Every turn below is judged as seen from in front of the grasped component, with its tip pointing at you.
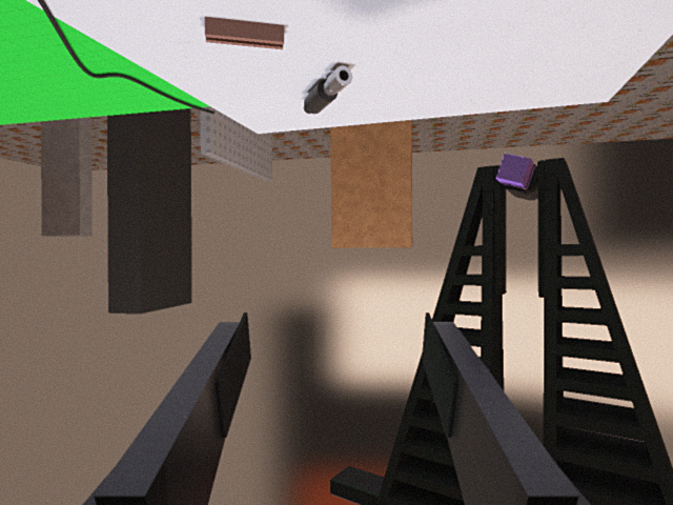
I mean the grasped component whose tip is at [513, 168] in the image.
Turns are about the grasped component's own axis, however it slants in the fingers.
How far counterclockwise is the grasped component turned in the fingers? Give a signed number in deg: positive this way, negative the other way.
-19
